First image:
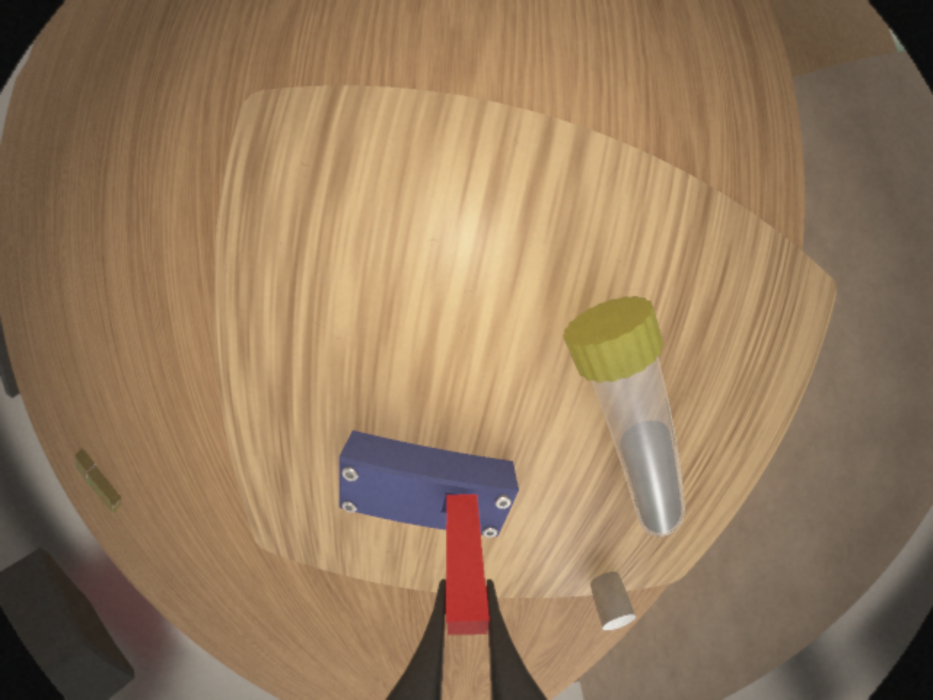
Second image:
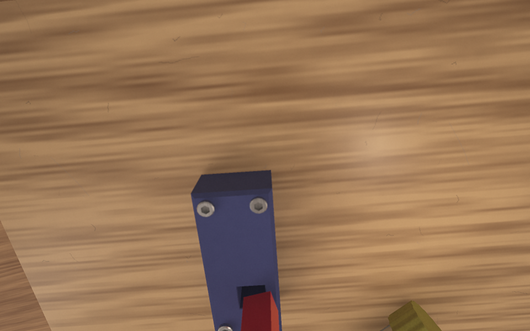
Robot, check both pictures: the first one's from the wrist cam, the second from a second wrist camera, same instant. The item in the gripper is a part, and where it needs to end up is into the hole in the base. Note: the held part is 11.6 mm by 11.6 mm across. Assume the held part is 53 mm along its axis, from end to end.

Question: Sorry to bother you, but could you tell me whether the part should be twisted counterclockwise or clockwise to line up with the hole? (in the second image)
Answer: Clockwise
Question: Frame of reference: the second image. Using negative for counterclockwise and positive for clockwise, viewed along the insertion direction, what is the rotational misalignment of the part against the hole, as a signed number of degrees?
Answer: -12.8°
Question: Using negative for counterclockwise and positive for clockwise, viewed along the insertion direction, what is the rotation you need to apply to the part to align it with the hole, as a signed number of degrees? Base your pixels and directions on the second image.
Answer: +12.8°
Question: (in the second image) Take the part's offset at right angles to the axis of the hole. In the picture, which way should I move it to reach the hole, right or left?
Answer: left
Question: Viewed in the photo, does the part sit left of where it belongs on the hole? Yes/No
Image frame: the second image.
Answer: No
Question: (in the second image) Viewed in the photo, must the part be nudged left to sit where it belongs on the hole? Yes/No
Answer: Yes
